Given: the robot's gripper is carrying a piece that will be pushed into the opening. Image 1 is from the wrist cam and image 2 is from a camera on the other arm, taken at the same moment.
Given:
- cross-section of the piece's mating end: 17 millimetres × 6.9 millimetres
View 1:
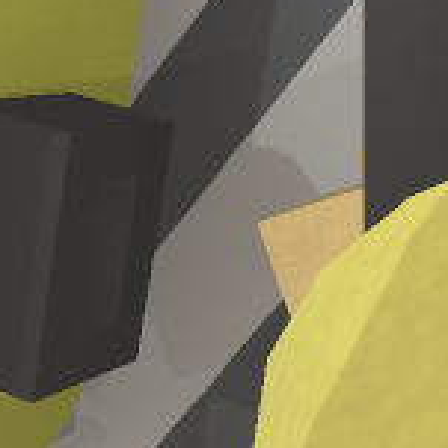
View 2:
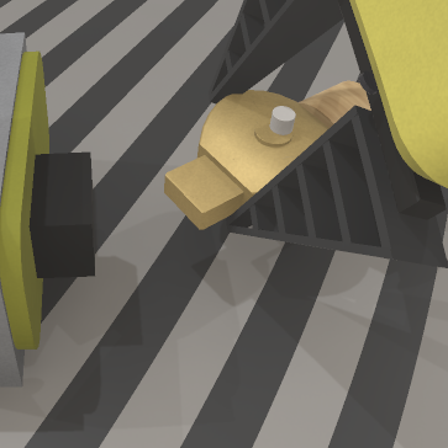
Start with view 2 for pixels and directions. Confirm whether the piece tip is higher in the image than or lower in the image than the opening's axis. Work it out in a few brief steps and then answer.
Tip at (182, 202), opening at (92, 212)
Gap along the axis ≈ 23.6 mm
Pushed straight in, it lands at (92, 206)
Its miss has a component of 6.4 px toward the top of the picture
Scale that way ≈ 3.82 px/mm
Offset = 6.4 / 3.82 = 1.7 mm
Answer: Higher
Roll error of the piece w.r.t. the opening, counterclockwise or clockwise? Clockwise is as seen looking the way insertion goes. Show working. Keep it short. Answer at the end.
Across its tip, its midline runs from (164, 183) to (200, 221)
Matched to the opening, that would run from (164, 186) to (200, 219)
So it's rolled about 6° counterclockwise
Answer: Counterclockwise
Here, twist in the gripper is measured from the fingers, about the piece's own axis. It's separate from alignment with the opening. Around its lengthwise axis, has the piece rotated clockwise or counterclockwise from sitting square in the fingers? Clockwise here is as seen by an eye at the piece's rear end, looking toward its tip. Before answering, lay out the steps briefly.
Across its tip, its midline runs from (164, 183) to (200, 221)
Square in the fingers, that would run from (165, 178) to (198, 226)
So it's rolled about 19° clockwise
Answer: Clockwise
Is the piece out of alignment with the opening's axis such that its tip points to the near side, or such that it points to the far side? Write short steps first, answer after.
If it were straight, the piece would be seen about 96° from end-on
It's seen about 117° from end-on
Its rear end leans 117 - 96 = 21° to the far side, so its tip points to the near side
Answer: Near side
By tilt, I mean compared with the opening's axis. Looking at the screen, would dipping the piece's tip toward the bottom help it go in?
No
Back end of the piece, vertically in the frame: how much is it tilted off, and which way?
21°, up
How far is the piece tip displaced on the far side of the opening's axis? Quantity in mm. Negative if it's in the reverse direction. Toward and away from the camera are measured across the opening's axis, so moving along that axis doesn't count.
+1.9
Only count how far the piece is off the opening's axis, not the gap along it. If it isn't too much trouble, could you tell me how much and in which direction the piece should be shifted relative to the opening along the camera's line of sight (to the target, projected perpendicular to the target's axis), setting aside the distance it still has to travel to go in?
1.9 mm toward the camera
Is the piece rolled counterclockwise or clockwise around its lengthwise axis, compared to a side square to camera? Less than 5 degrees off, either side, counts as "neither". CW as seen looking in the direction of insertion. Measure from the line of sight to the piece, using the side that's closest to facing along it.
Clockwise
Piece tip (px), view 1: (302, 294)
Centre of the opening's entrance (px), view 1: (107, 255)
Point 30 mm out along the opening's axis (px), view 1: (355, 338)
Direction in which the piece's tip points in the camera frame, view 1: [-0.84, 0.31, 0.45]
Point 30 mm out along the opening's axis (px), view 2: (207, 207)
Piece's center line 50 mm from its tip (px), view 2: (314, 135)
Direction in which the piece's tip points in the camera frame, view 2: [-0.85, 0.38, -0.37]
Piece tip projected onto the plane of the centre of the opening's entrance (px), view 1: (110, 232)
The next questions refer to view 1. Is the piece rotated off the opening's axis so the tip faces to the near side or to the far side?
Far side
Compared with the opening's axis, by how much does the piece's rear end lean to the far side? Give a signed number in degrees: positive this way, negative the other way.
-13
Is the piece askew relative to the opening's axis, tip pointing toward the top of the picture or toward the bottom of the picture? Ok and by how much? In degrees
Down, 28 degrees
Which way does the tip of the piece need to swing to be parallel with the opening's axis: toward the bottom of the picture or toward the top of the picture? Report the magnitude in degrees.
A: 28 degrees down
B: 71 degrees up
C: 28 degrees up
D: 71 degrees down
C
